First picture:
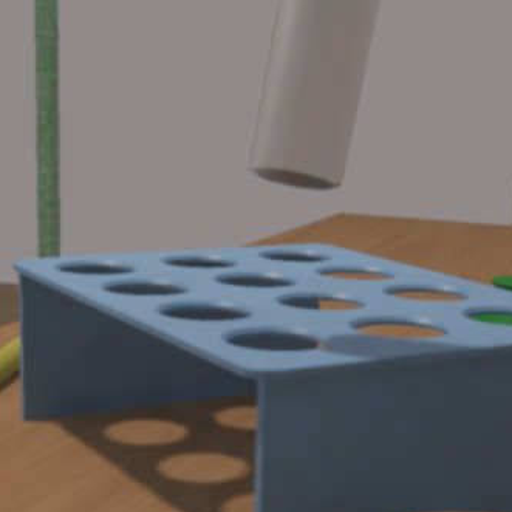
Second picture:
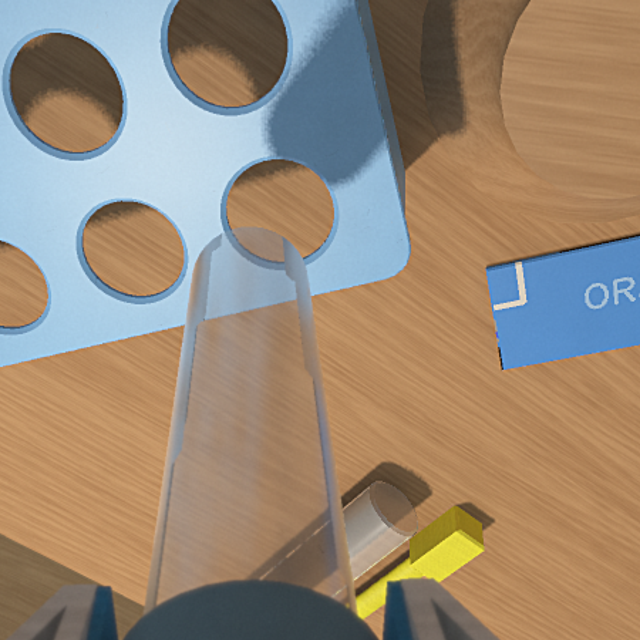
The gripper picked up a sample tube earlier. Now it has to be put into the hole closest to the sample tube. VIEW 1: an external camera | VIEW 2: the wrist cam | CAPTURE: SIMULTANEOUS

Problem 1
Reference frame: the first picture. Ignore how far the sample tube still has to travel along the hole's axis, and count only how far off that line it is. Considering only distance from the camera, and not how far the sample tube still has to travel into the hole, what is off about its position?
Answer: It is too far from the camera
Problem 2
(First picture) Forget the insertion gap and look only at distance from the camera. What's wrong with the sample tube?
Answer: Too far from the camera.
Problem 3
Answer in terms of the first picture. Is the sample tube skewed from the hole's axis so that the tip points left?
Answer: yes
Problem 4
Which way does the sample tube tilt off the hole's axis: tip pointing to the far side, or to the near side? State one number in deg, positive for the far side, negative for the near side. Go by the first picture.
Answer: 5
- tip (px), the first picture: (293,178)
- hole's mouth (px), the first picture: (277,338)
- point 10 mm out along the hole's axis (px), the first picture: (278,299)
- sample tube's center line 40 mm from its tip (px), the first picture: (326,12)
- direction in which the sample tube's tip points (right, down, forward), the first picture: [-0.19, 0.93, 0.32]
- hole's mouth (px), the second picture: (279,215)
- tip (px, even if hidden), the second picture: (250,283)
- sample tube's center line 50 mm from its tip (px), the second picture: (250,397)
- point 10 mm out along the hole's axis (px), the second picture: (275,234)
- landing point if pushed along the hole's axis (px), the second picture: (270,201)
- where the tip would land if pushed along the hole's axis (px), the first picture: (288,336)
